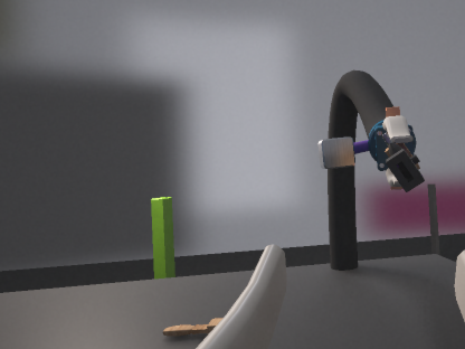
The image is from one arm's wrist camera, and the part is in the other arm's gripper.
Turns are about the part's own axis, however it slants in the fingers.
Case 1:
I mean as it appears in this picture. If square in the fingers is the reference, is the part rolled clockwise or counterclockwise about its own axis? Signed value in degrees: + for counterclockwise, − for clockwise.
31
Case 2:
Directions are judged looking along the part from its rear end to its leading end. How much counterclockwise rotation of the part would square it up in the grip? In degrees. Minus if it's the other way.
31
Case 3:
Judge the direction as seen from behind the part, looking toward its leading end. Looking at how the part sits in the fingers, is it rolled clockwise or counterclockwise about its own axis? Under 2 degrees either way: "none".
Clockwise
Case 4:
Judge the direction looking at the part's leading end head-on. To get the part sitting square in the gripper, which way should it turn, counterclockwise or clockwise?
Clockwise
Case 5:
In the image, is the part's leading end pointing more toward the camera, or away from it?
Toward
